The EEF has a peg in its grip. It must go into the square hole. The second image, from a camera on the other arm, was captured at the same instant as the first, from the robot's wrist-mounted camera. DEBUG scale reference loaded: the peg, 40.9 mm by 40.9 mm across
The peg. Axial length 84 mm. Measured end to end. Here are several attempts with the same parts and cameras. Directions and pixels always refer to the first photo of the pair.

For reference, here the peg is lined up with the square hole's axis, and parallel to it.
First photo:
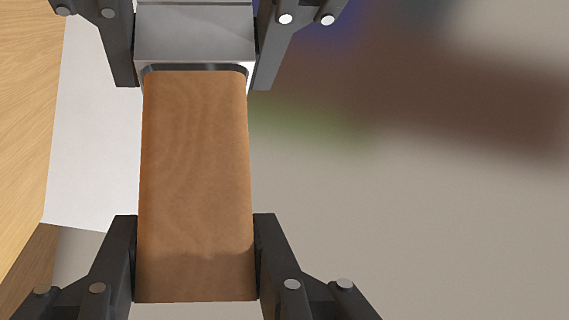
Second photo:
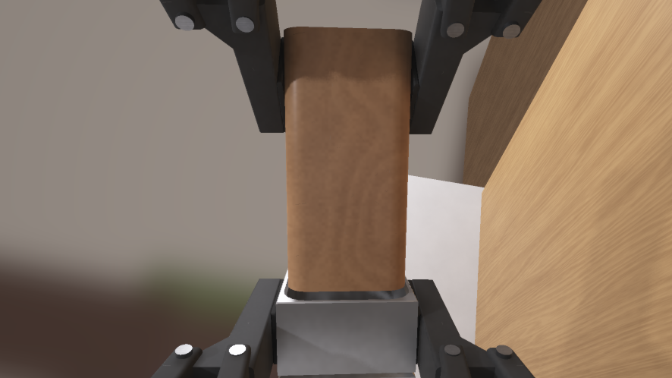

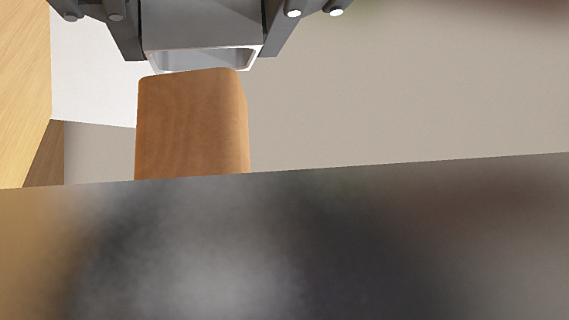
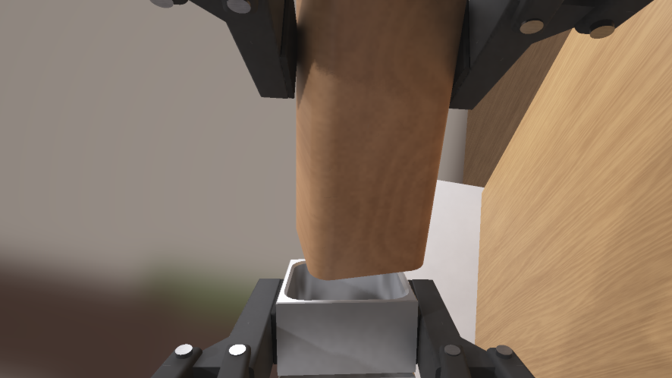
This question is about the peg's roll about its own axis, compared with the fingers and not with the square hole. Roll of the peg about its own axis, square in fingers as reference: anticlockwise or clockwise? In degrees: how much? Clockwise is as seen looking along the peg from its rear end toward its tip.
Anticlockwise, 14°
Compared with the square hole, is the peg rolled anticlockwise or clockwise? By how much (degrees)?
Anticlockwise, 13°
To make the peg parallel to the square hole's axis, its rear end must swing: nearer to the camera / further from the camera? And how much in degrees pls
Further, 17°
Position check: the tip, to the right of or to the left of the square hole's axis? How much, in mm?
Left, 3.8 mm
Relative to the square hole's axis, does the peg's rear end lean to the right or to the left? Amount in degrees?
Left, 2°
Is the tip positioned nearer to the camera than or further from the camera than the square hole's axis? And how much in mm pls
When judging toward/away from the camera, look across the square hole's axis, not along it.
Nearer, 3.5 mm

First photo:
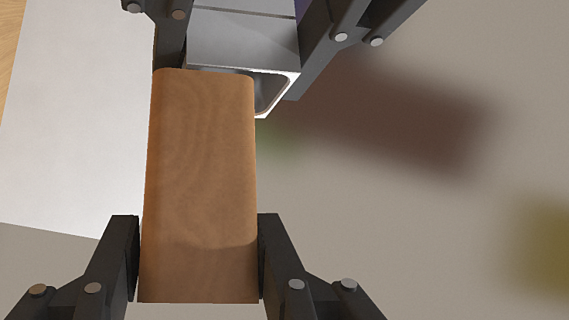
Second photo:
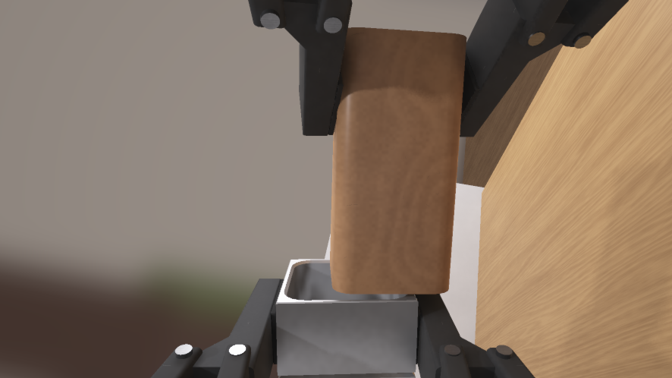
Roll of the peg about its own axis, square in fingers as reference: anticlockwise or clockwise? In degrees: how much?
Clockwise, 7°
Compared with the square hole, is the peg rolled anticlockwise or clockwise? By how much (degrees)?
Anticlockwise, 2°
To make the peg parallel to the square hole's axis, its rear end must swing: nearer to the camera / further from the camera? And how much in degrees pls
Nearer, 1°
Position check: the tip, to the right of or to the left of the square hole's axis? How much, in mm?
Left, 13.9 mm
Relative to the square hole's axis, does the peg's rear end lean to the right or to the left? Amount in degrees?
Left, 2°
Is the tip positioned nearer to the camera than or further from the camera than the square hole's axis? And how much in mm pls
Nearer, 5.2 mm

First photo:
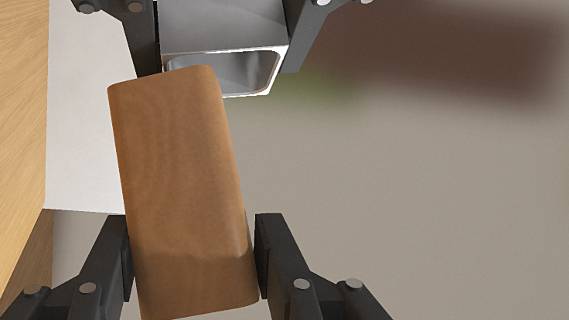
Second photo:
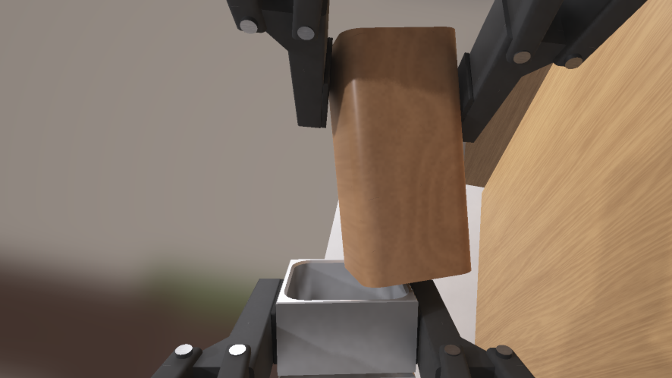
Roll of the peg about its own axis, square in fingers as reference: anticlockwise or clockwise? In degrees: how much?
Anticlockwise, 10°
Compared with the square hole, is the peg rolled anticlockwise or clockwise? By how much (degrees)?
Anticlockwise, 11°
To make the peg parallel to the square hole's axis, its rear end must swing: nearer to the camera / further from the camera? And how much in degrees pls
Nearer, 5°
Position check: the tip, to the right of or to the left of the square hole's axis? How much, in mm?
Left, 22.4 mm
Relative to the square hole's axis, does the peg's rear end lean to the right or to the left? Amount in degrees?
Right, 5°
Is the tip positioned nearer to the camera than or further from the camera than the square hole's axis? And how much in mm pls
Nearer, 0.4 mm

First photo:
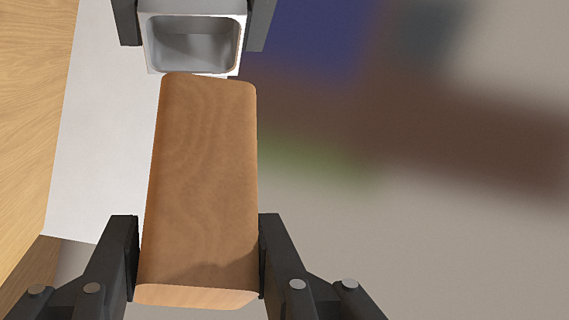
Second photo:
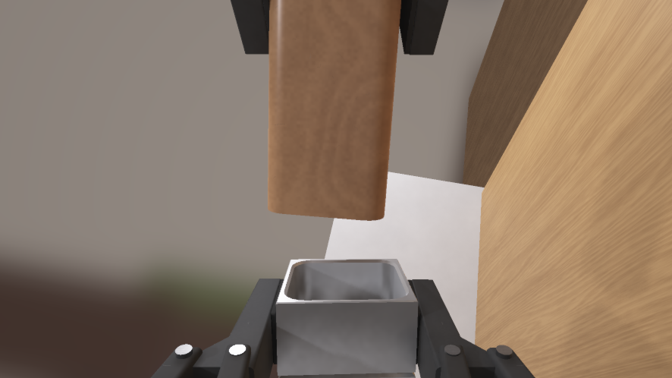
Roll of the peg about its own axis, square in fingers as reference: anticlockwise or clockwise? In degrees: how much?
Clockwise, 8°
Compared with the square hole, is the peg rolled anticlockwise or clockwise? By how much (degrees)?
Clockwise, 8°
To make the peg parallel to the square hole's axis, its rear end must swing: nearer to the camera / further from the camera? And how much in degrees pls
Further, 5°
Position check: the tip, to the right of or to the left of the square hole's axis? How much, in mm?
Right, 5.5 mm
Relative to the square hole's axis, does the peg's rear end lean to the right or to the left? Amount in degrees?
Left, 3°
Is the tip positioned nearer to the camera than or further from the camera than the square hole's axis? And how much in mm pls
Further, 4.0 mm

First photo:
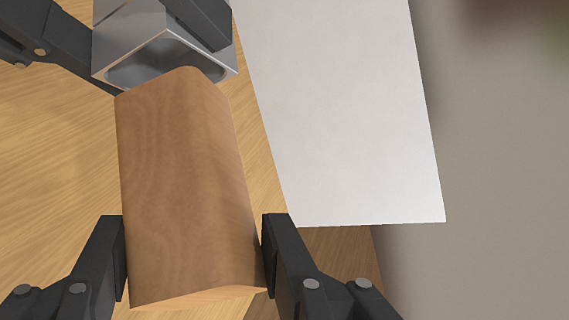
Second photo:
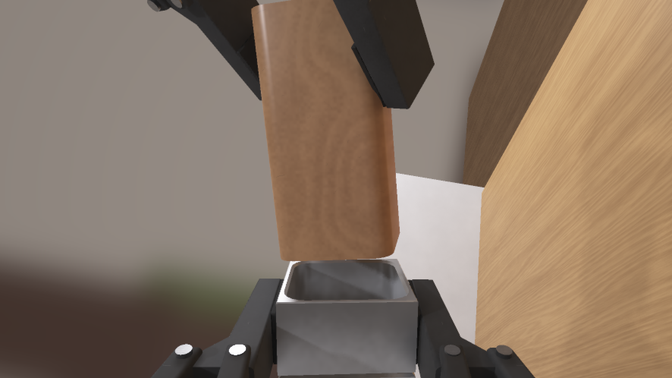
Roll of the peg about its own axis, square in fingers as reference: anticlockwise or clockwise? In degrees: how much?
Anticlockwise, 29°
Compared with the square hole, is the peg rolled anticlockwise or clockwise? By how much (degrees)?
Clockwise, 13°
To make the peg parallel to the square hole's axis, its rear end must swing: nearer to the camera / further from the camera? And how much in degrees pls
Further, 3°
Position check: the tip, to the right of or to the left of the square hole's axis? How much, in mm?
Right, 2.5 mm
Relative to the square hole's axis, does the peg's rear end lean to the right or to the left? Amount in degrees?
Right, 4°
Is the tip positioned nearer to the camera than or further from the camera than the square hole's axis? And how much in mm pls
Further, 1.9 mm
